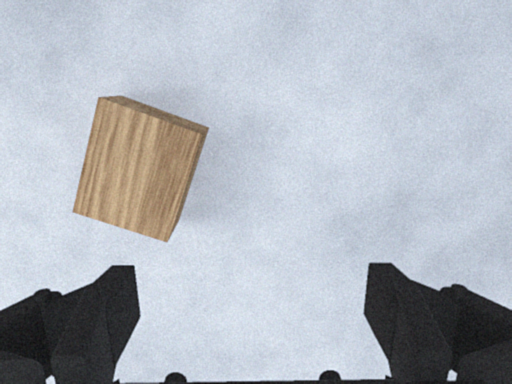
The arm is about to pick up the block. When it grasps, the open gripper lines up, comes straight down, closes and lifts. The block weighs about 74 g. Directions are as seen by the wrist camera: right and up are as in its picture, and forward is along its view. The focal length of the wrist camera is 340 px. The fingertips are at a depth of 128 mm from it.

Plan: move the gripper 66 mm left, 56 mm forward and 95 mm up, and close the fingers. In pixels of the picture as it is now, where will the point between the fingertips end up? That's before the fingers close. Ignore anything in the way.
(131, 86)

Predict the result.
A finger catches its edge, and pushes it aside.

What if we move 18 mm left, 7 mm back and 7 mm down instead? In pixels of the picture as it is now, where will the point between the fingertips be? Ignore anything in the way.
(201, 315)

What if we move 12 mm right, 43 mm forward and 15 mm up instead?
(277, 235)

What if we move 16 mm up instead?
(252, 249)

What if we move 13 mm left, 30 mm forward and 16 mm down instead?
(225, 307)

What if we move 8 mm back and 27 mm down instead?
(252, 374)

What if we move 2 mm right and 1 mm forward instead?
(256, 289)

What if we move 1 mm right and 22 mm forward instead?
(254, 276)
